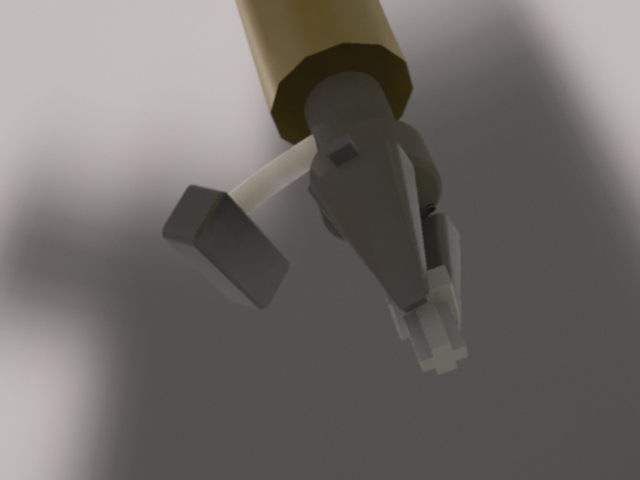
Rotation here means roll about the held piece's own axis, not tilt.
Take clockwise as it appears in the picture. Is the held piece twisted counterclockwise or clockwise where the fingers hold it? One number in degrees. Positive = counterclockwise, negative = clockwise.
-13.6
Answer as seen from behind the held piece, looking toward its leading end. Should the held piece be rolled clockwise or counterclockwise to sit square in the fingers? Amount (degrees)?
clockwise, 13.6°
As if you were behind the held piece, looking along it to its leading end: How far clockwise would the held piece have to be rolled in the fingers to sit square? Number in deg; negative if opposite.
13.6
